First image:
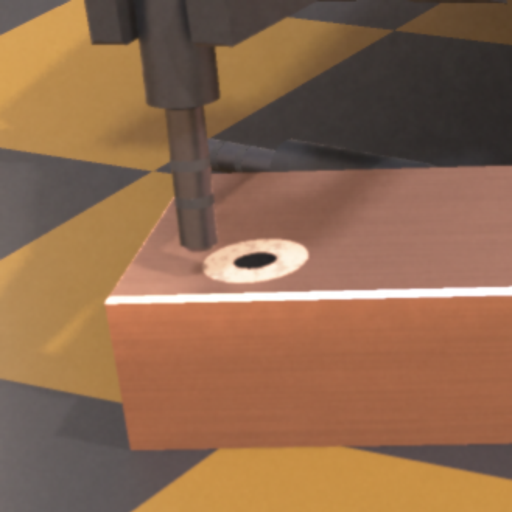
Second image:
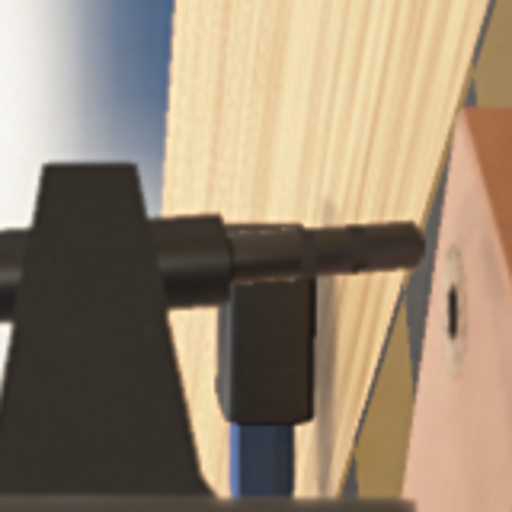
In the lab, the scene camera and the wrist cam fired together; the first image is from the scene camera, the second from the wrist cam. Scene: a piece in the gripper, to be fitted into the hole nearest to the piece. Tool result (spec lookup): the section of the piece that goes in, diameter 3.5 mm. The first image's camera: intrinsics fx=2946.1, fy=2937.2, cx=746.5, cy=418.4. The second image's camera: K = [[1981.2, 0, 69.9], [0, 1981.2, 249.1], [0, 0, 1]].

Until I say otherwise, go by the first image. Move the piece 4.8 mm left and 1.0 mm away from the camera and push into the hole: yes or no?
No. That move goes the wrong way. Tilt the piece's rear end 3 deg left and 6 deg toward the camera, pivoting on its tip. Shift the piece 4.8 mm right and 1.0 mm away from the camera. Then push it straight in.
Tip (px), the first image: (199, 248)
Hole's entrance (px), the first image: (255, 260)
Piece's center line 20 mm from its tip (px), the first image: (175, 33)
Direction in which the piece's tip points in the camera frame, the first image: [0.04, 0.93, 0.36]
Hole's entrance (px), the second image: (453, 312)
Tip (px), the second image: (420, 244)
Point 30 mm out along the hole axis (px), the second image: (26, 312)
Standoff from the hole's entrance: 2.4 mm
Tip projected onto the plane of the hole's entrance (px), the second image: (455, 244)
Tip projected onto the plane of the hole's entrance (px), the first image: (203, 272)
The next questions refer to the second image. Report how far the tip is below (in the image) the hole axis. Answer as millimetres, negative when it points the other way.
-4.8
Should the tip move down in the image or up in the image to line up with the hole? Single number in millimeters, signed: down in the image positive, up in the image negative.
4.8
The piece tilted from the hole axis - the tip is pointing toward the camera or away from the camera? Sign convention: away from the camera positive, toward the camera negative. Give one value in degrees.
4
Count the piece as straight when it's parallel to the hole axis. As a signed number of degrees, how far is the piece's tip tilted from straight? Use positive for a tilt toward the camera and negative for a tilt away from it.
-4°
